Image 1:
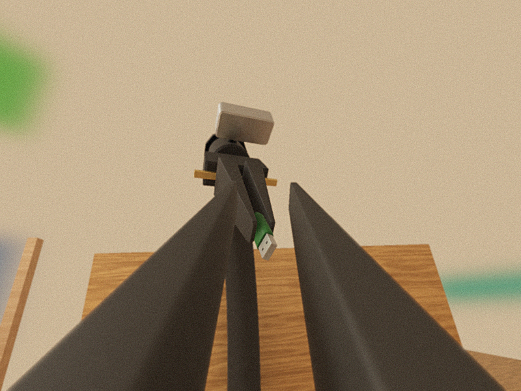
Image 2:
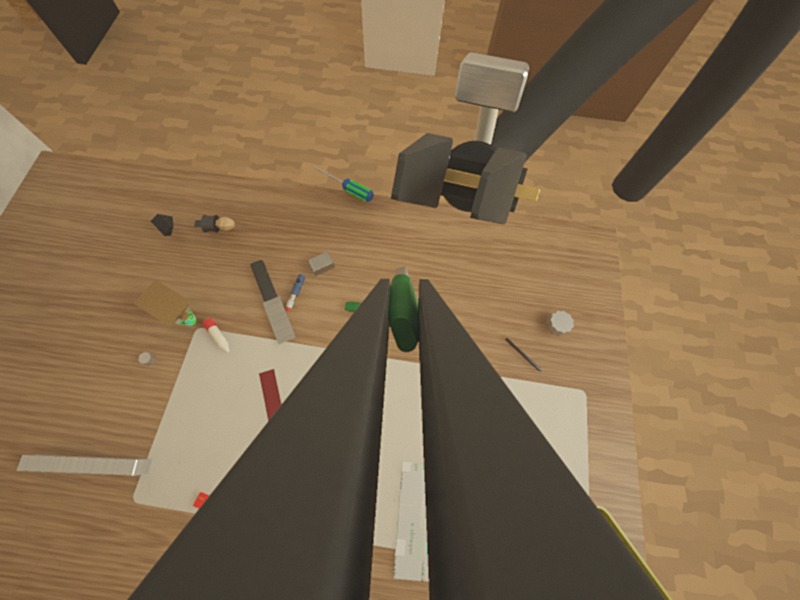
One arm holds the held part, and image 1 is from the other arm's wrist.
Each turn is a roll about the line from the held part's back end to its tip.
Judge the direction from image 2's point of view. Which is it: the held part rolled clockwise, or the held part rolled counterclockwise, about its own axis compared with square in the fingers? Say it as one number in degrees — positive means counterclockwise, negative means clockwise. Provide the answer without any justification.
18.3
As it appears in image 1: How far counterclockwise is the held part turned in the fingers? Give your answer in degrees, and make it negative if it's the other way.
-18.3
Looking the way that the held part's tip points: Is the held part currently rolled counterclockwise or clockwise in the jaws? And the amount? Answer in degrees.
counterclockwise, 18.3 degrees
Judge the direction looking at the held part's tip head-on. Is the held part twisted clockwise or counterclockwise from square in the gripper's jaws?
clockwise
